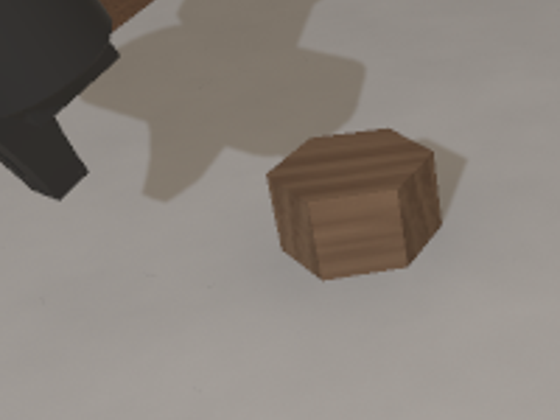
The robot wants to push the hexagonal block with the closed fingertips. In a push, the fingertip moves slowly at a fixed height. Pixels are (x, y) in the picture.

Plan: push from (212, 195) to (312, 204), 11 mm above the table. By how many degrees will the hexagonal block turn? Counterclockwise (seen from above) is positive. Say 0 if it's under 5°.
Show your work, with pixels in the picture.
In the picture, it goes mostly right.
The center of mass is at (357, 200). Projected to the push's height, it's at (358, 208).
The push's line passes through the center of mass.
Pushing right, through the center of mass, slides it with almost no turn.
Answer: 0
